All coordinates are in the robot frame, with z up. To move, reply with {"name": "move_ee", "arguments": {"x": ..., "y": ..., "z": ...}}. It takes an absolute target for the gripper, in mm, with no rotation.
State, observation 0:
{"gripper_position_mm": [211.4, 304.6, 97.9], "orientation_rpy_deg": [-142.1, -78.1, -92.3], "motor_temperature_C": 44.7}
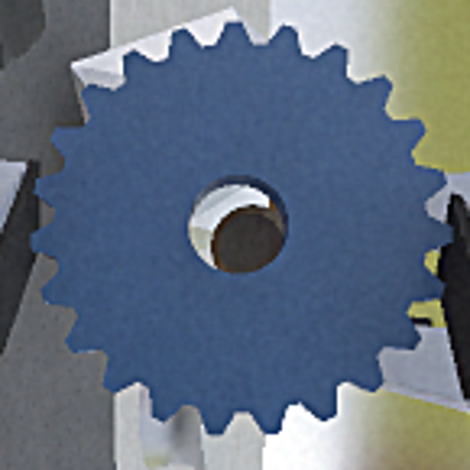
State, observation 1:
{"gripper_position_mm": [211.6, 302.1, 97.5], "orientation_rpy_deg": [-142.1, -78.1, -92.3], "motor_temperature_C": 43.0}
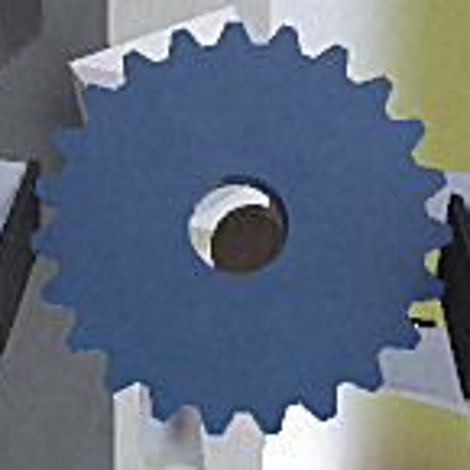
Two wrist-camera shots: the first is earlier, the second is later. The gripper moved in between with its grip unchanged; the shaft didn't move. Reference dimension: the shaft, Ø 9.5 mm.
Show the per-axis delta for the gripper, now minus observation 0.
[0.2, -2.5, -0.4]
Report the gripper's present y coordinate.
302.1 mm
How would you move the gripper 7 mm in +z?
{"name": "move_ee", "arguments": {"x": 211.6, "y": 302.1, "z": 104.5}}
